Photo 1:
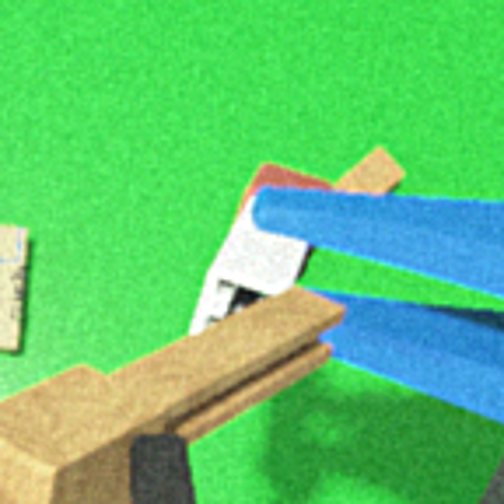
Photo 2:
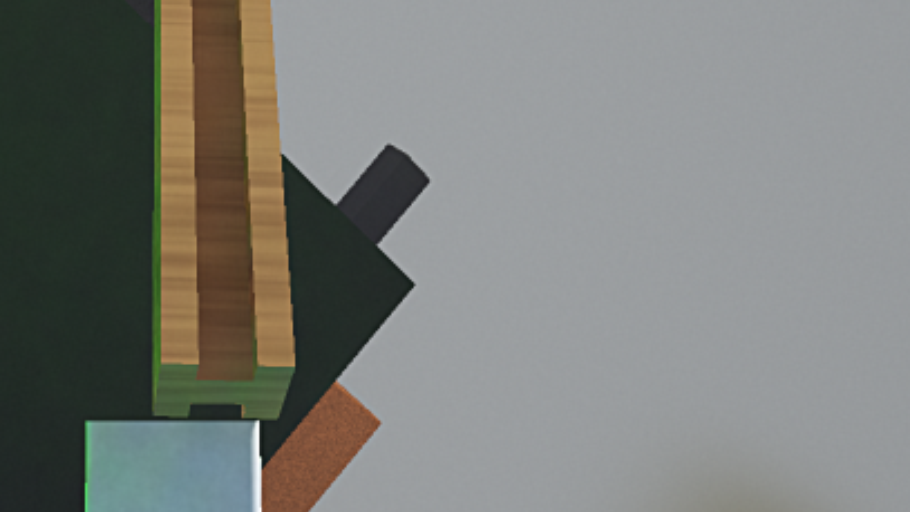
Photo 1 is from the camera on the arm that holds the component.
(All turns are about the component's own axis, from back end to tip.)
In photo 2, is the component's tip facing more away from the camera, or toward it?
toward

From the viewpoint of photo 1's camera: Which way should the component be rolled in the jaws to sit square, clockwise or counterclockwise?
counterclockwise

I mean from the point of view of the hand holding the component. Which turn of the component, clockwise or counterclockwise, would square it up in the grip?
counterclockwise
